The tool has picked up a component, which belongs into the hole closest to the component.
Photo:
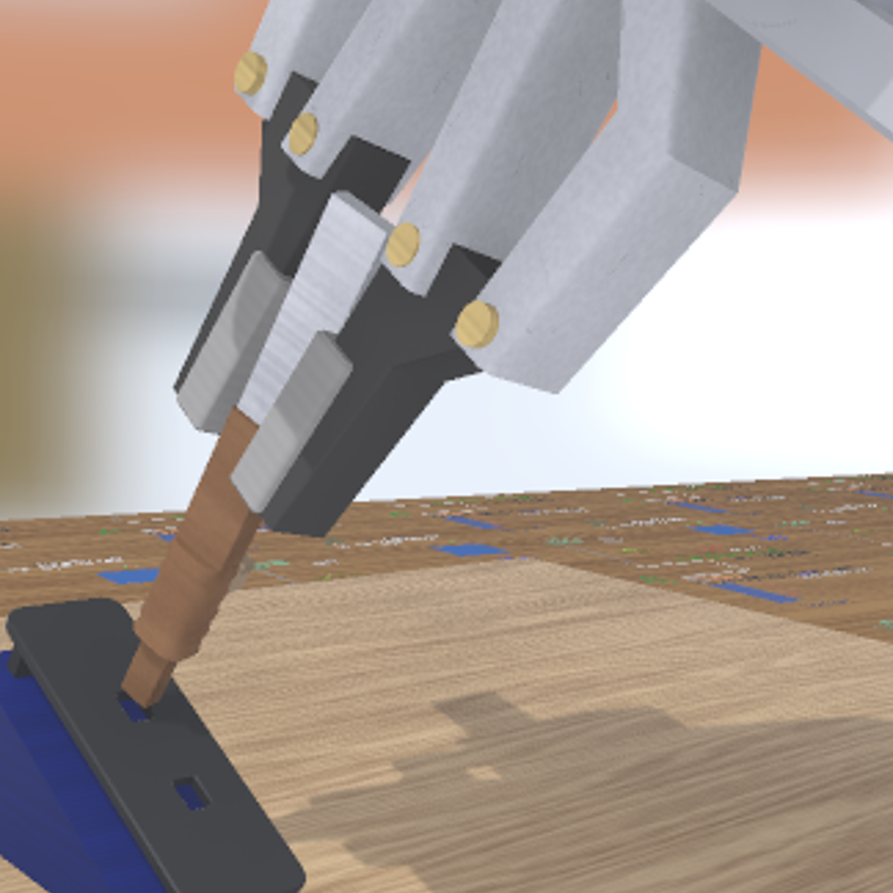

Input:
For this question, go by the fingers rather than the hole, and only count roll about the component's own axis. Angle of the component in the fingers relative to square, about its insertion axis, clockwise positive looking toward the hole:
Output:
-22.2°

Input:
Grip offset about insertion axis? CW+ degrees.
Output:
-22.2°

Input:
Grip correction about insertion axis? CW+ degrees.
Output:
+22.2°

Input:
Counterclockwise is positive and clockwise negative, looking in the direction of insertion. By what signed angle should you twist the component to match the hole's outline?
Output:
-17.9°

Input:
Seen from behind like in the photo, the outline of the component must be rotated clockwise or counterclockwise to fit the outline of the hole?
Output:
clockwise

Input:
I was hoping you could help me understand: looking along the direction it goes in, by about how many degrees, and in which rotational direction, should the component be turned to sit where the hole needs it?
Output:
17.9° clockwise

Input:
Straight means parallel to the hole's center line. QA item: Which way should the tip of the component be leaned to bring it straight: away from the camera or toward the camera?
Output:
The tip should be leaned 2.5° away from the camera.

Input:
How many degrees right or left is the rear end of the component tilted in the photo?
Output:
1.5° right.

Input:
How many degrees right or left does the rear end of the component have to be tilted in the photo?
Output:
1.5° left.

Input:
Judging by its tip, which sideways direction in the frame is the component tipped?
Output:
Left
